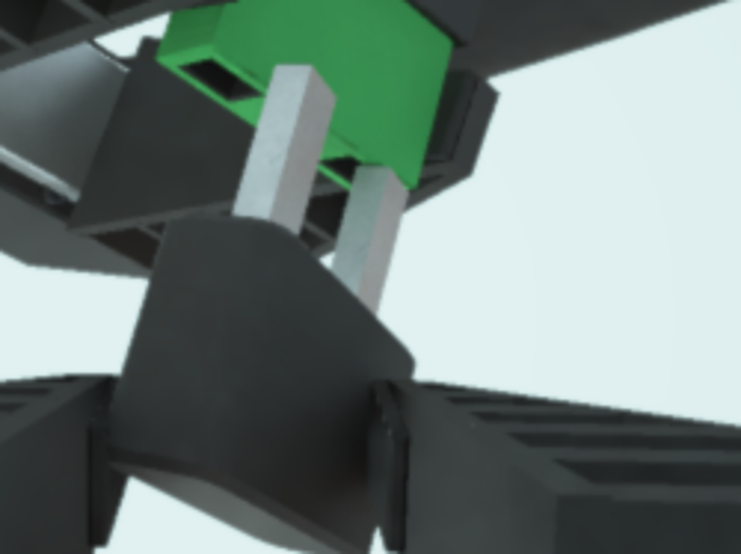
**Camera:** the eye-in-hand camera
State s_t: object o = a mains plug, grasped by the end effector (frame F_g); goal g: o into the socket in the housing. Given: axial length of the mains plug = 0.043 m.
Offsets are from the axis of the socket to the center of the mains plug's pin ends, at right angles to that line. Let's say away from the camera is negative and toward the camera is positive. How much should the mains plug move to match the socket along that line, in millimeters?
-4 mm
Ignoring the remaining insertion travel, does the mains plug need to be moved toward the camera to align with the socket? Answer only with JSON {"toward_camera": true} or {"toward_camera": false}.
{"toward_camera": false}
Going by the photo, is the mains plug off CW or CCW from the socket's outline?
It's off 19° CW.
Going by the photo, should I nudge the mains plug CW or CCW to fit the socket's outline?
Nudge it 19° CCW.
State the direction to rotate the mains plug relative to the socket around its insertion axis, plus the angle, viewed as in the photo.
counterclockwise, 19°
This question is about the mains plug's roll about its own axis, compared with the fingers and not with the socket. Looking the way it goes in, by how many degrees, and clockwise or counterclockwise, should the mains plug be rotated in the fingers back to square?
It should be rotated 27° clockwise back to square.
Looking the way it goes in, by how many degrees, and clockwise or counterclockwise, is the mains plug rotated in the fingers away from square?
It's rotated 27° counterclockwise away from square.
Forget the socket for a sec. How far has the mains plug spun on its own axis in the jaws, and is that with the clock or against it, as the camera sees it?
27 degrees against the clock
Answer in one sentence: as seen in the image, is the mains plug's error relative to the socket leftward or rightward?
Its error is rightward.
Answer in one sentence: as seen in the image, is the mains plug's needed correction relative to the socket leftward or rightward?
Its needed correction is leftward.
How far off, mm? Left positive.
-6 mm
